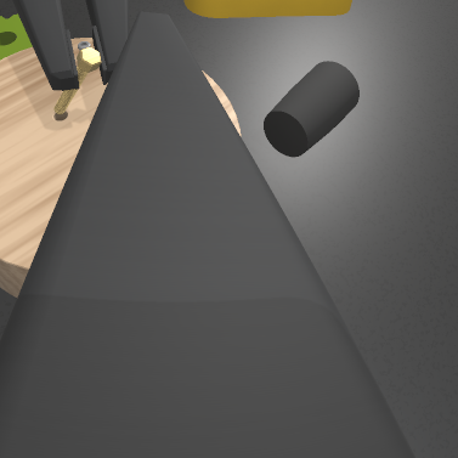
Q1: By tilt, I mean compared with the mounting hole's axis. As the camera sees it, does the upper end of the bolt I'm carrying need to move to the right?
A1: No

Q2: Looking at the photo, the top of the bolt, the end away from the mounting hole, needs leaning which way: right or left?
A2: left

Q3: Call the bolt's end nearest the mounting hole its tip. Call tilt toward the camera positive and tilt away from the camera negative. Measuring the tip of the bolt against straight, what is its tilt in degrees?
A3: -20°

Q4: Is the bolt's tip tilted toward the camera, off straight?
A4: No.

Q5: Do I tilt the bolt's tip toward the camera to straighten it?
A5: Yes.
